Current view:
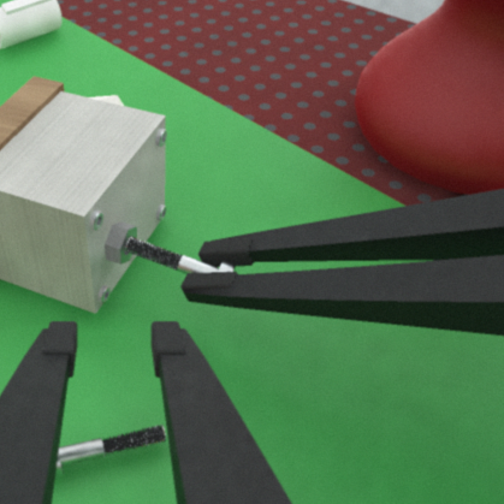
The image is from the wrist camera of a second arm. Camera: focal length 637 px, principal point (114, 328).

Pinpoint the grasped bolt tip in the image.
(128, 244)
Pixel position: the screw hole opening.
(129, 245)
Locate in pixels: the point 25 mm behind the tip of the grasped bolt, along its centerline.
(195, 268)
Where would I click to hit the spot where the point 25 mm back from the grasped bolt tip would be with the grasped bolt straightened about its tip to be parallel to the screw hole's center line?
(195, 265)
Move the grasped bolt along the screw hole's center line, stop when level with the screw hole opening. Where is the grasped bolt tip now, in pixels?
(126, 243)
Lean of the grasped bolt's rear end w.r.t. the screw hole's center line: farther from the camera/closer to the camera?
farther
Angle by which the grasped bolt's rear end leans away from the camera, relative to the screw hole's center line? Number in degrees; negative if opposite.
6.4
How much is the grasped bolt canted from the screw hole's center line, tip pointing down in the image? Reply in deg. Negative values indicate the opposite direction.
-2.6
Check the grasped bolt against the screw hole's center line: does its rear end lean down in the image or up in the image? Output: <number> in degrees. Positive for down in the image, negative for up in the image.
2.6
